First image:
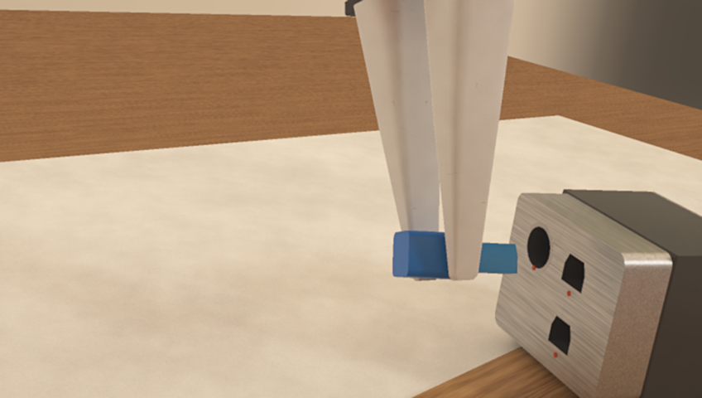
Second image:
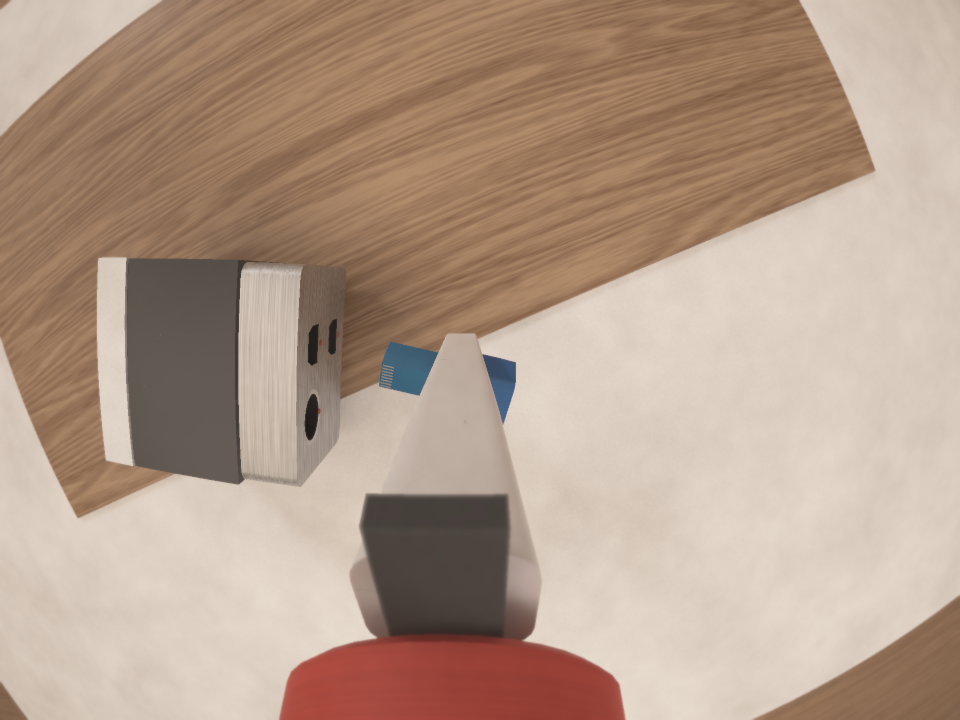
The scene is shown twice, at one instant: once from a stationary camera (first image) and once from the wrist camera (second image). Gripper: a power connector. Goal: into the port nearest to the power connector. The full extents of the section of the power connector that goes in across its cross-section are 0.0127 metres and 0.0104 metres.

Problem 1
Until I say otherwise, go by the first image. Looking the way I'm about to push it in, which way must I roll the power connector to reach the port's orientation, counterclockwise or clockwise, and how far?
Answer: Clockwise, 22.9°.
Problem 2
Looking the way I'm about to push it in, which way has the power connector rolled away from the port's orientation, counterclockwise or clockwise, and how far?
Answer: Counterclockwise, 22.9°.
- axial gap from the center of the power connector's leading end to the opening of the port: 24.9 mm
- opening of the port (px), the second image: [313, 345]
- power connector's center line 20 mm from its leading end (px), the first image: [457, 256]
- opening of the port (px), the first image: [574, 272]
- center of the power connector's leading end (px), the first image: [510, 259]
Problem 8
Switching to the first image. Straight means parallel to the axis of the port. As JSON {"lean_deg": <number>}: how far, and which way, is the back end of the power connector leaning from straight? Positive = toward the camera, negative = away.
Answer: {"lean_deg": -8.1}
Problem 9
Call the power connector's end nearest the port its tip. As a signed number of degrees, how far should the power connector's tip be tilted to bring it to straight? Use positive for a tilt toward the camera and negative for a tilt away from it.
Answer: -8.1°
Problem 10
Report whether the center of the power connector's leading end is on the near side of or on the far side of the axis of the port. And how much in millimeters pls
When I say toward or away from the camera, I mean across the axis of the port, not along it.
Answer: far side, 2.8 mm
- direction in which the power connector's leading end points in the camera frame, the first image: [0.96, 0.06, 0.26]
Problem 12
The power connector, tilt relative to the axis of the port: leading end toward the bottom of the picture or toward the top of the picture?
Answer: down
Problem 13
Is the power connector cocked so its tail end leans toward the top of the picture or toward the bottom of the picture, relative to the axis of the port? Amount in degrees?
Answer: up, 2.7°
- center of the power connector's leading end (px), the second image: [383, 366]
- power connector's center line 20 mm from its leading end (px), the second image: [444, 380]
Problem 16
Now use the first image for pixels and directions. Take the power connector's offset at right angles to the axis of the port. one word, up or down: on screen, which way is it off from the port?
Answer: up
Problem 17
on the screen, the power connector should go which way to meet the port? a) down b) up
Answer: a
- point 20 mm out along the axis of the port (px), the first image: [526, 272]
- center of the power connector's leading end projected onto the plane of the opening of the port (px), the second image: [309, 360]
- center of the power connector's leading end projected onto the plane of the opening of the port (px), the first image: [569, 258]
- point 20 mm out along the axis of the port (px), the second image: [371, 350]
